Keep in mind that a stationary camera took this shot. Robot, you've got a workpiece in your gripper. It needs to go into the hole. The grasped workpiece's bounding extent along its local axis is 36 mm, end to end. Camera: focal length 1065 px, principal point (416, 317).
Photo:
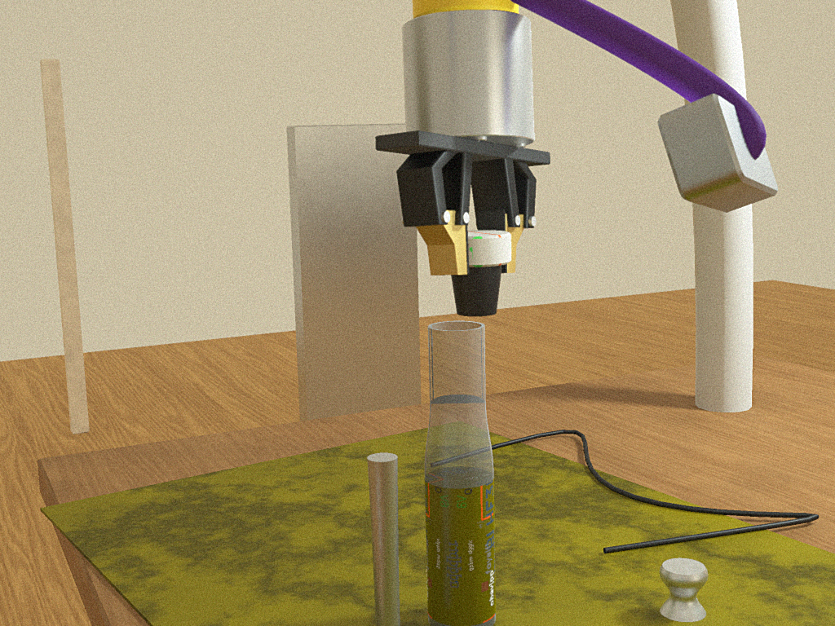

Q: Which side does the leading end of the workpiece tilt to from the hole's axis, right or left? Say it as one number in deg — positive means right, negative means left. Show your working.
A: Leading end at (476, 313)
30 mm back along its center line: (475, 246)
If it were straight, that would be at (475, 246)
The difference has a component of 0.0 px right
At about 2.26 px/mm, that's 0.0 / 2.26 = 0.0 mm
Its top leans asin(0.0 / 30) = 0° that way
=> 0
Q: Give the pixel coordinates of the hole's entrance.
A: (456, 325)
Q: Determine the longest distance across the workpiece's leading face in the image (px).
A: 40 px
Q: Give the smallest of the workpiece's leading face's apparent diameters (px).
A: 7 px
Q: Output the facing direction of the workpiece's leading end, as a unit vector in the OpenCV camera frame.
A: [0.03, 0.98, 0.17]
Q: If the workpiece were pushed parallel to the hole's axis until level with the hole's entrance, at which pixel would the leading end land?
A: (476, 327)
